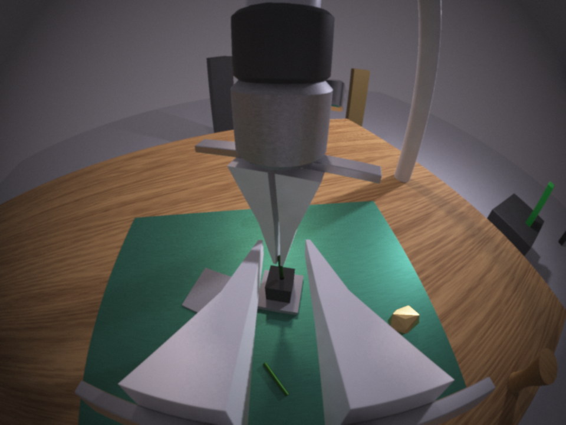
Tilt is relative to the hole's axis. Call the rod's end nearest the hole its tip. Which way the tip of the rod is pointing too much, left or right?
It points too much to the right.
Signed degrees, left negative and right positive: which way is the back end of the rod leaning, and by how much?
-3°
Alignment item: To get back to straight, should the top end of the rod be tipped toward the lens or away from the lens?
The top end should be tipped 8° away from the lens.
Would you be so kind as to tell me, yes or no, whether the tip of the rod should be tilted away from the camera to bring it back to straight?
No
